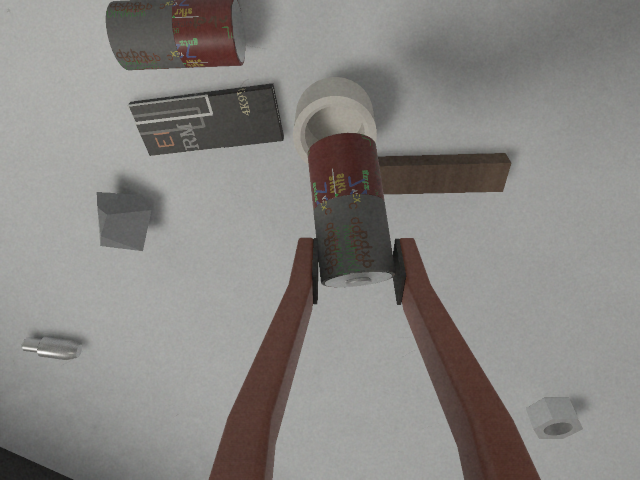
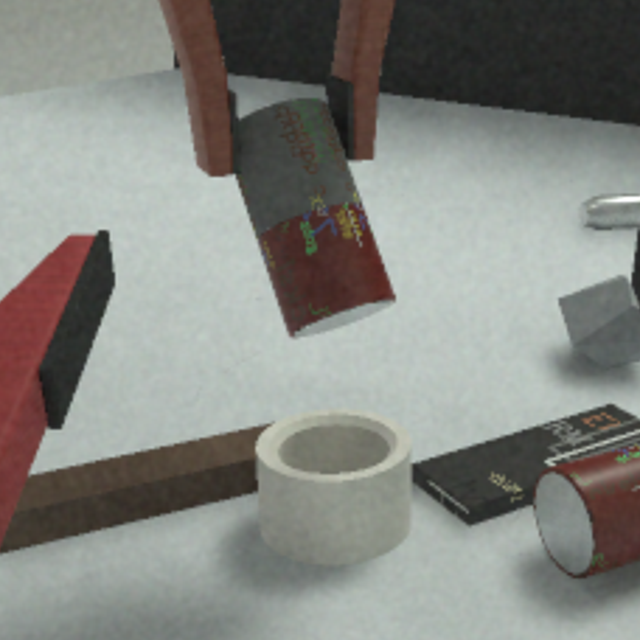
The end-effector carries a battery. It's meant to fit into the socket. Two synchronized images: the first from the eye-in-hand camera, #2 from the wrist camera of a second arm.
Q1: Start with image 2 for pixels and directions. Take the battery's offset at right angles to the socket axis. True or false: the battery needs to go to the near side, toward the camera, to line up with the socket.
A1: False
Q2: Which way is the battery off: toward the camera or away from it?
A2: Toward the camera, 13.7 mm.
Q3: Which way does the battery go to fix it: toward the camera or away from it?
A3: Away from the camera, 13.7 mm.
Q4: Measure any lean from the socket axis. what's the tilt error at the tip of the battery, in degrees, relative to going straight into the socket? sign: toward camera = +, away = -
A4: +29°
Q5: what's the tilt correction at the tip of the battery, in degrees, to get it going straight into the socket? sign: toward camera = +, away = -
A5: -29°
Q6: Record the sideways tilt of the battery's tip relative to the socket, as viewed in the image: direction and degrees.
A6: Right, 17°
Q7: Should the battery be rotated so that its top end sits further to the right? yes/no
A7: yes
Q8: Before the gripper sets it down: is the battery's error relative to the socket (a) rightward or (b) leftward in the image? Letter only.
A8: a
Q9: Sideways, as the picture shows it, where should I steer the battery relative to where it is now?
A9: Further left
